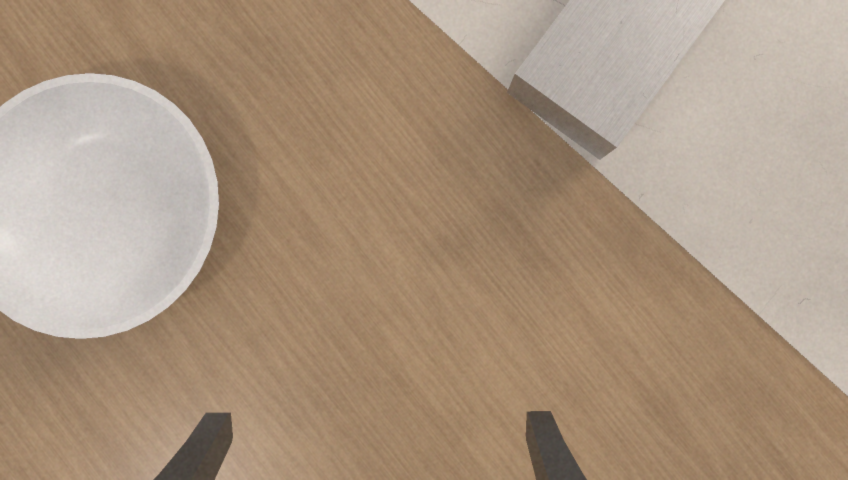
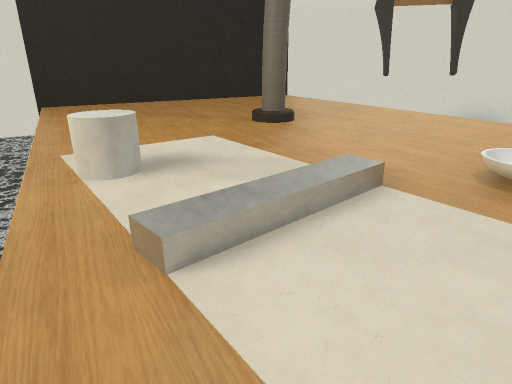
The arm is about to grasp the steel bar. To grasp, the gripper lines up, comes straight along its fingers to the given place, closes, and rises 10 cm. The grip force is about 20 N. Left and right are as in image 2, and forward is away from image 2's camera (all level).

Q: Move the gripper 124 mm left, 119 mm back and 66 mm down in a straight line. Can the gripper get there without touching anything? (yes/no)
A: yes
